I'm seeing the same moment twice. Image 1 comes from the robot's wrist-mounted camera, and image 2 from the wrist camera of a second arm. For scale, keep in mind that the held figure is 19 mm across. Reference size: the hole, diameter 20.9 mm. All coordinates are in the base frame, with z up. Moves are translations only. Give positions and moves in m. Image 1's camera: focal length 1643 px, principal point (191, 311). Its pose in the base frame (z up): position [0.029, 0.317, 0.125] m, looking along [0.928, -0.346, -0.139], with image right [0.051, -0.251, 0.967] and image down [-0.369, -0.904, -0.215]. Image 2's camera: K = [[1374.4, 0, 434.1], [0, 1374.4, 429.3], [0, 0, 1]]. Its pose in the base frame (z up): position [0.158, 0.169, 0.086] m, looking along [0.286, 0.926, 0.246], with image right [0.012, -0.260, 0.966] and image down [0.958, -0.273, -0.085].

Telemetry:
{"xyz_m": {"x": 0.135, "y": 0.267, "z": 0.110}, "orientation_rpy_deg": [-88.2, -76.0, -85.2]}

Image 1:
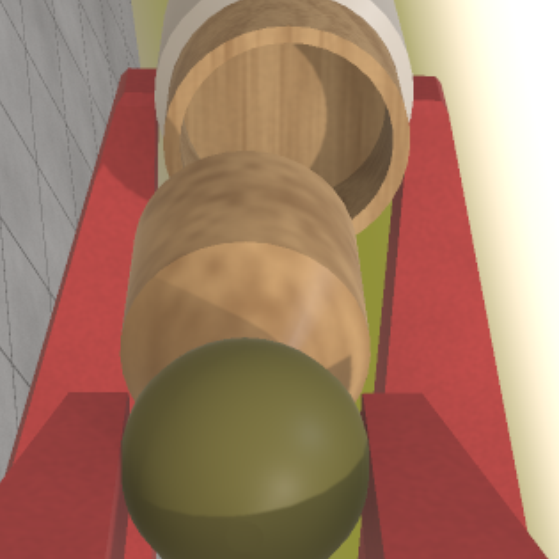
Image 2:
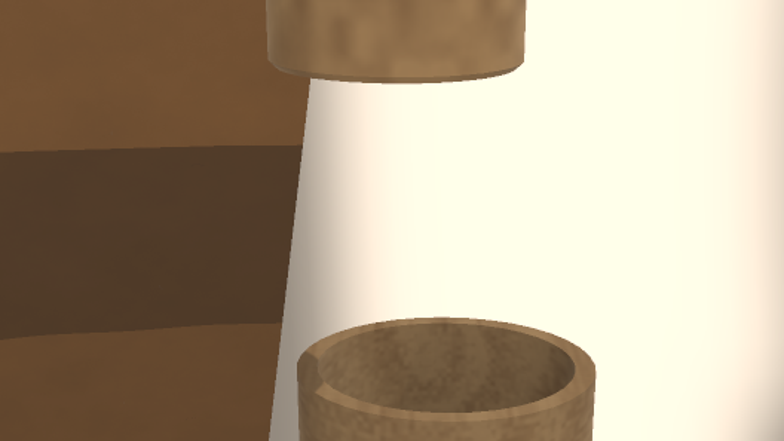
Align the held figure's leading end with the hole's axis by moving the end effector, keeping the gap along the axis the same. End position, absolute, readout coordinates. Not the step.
{"x": 0.135, "y": 0.266, "z": 0.114}
